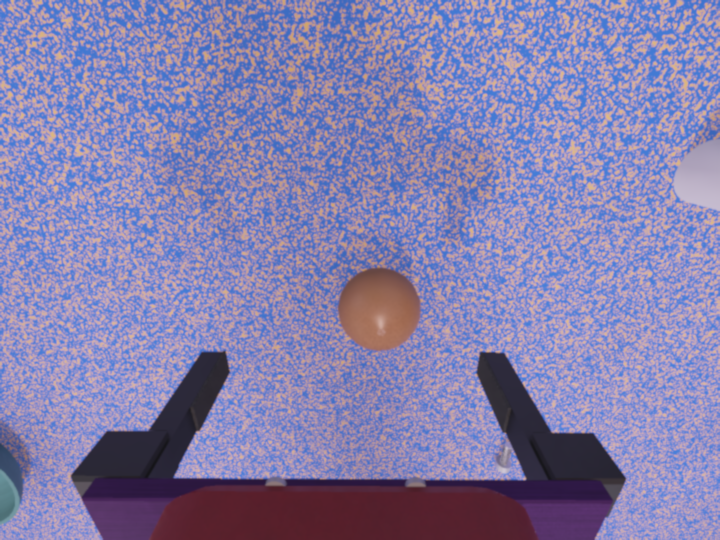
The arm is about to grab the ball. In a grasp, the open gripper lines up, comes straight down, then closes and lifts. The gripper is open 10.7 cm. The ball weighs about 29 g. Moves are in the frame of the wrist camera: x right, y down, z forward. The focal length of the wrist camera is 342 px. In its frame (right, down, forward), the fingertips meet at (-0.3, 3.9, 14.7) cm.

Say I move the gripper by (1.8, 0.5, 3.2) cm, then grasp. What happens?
It slips out as the fingers close.

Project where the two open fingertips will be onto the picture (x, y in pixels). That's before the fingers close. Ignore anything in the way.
(285, 354) and (490, 354)

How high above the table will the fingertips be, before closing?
4.1 cm

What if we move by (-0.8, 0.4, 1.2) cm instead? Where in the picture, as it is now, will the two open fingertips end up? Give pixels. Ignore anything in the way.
(221, 362) and (451, 363)

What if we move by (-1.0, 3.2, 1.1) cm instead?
(215, 424) and (447, 425)
